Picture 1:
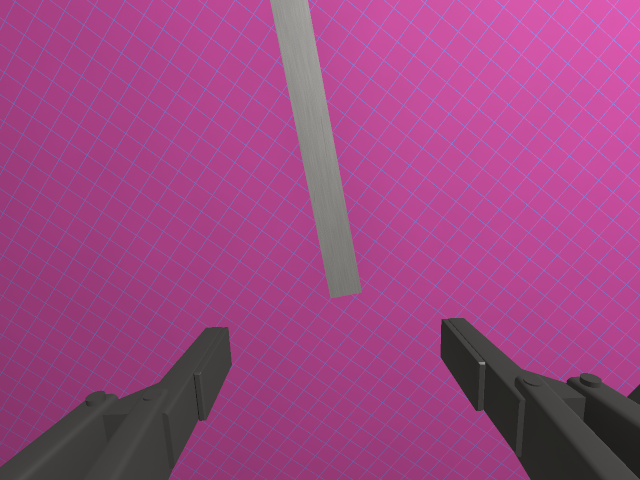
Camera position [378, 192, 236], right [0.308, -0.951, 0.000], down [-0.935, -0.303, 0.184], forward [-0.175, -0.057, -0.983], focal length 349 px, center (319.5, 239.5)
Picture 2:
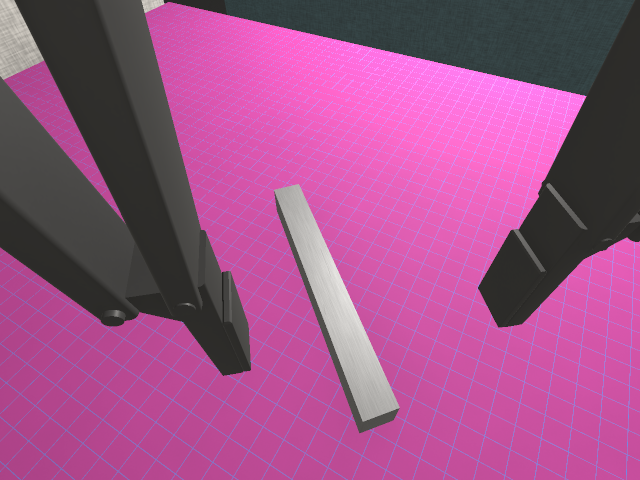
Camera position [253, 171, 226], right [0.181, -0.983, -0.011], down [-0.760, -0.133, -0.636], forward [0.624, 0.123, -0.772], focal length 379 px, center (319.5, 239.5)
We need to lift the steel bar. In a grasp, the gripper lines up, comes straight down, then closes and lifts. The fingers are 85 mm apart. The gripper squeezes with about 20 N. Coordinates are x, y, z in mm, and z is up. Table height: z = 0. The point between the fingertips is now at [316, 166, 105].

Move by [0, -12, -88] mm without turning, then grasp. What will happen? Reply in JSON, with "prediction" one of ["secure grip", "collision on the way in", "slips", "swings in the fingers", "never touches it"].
{"prediction": "swings in the fingers"}

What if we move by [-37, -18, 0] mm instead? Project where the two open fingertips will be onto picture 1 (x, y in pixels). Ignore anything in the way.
[247, 434] and [447, 427]

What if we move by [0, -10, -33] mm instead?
[266, 320] and [437, 313]

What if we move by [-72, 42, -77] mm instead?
[168, 367] and [299, 362]

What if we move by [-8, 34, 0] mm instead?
[143, 339] and [353, 331]

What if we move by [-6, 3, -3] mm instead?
[221, 353] and [425, 345]

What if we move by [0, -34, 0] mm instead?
[310, 369] and [517, 361]

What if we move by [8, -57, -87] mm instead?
[351, 295] and [480, 290]

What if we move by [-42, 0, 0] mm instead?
[204, 433] and [403, 426]
